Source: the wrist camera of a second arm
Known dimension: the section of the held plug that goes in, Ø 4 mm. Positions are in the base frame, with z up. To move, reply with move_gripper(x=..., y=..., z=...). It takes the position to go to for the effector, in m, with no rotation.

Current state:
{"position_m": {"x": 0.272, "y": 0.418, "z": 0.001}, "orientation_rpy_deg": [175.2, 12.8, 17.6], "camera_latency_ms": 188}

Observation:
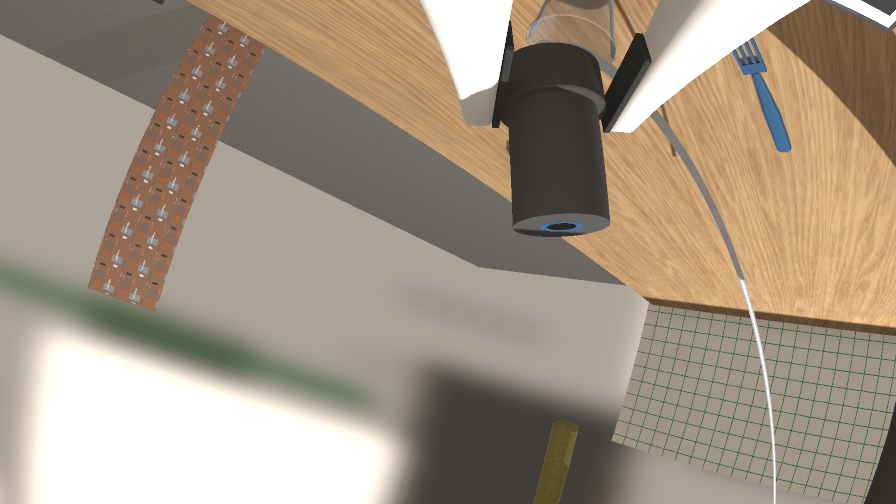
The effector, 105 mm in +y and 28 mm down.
move_gripper(x=0.272, y=0.523, z=-0.027)
